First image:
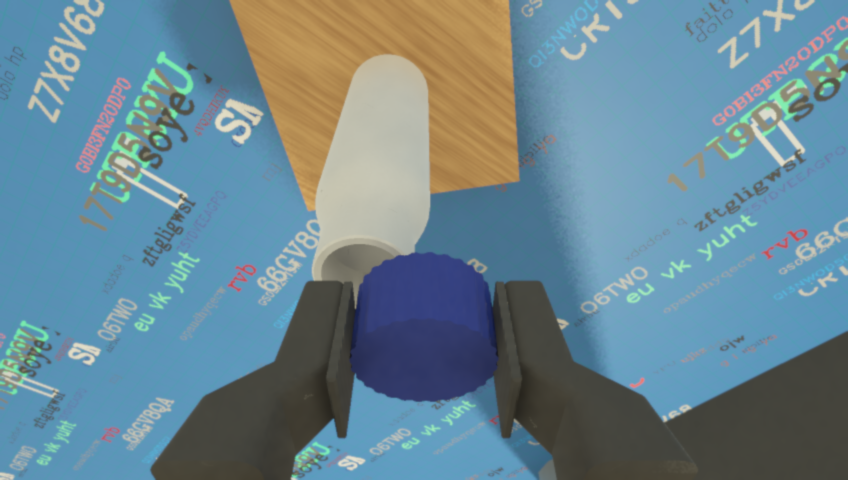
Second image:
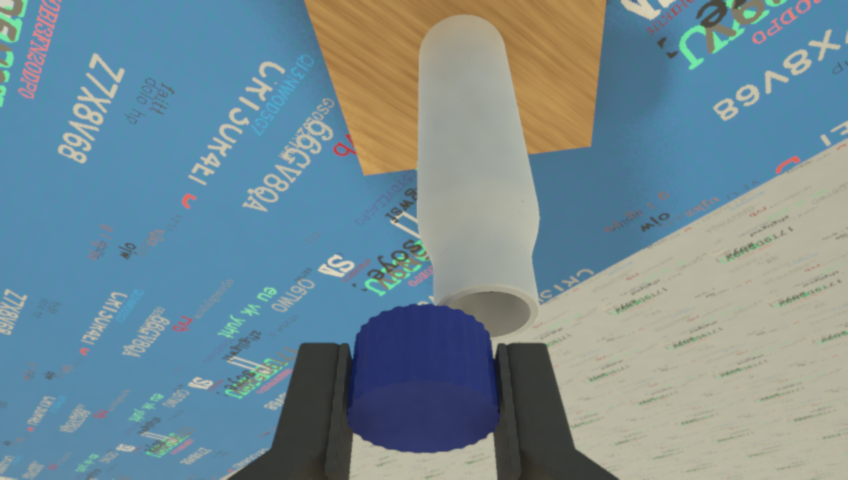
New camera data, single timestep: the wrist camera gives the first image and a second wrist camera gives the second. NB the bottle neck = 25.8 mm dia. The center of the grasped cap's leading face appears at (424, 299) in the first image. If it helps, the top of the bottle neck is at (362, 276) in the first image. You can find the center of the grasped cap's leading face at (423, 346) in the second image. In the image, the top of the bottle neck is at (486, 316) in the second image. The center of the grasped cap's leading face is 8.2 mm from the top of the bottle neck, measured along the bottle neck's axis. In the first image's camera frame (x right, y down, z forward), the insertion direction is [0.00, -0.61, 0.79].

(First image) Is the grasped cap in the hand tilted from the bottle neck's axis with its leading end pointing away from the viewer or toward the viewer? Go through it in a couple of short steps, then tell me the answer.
If it were straight, the grasped cap would be seen about 44° from end-on
It's seen about 50° from end-on
Its back end leans 50 - 44 = 6° away from the viewer, so its leading end points toward the viewer
=> toward
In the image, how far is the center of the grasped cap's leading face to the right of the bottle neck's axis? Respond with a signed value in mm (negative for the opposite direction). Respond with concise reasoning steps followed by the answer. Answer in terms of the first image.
Leading end at (424, 299), bottle neck at (362, 276)
Gap along the axis ≈ 8.2 mm
Pushed straight on, it lands at (424, 276)
Its miss has a component of 61.0 px to the right
Scale that way ≈ 3.96 px/mm
Offset = 61.0 / 3.96 = 15.4 mm
=> +15.4
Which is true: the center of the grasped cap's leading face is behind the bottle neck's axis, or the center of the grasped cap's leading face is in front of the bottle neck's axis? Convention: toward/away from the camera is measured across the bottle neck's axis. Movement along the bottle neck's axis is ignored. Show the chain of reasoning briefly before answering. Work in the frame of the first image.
The first image: leading end at (424, 299), bottle neck at (362, 276)
The second image: leading end at (423, 346), bottle neck at (486, 316)
Let g be the gap along the axis, d the offset away from the first image's camera, and s the offset to the right in the first image
s ≈ 15.4 mm
In the first image it looks 3.4 mm out along the axis: 0.67 g + 0.74 d - 0.07 s = 3.4
In the second image it looks 5.9 mm out along the axis: 0.85 g - 0.51 d - 0.12 s = 5.9
Solving: g = 8.3 mm, d = -1.4 mm
=> in front
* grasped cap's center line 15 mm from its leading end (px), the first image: (423, 352)
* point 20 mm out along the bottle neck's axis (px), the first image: (354, 337)
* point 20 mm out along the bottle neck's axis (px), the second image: (494, 395)
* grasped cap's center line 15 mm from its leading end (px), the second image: (423, 406)
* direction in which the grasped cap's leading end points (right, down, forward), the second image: [0.00, -0.69, 0.72]
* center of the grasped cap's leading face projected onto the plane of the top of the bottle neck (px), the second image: (423, 316)
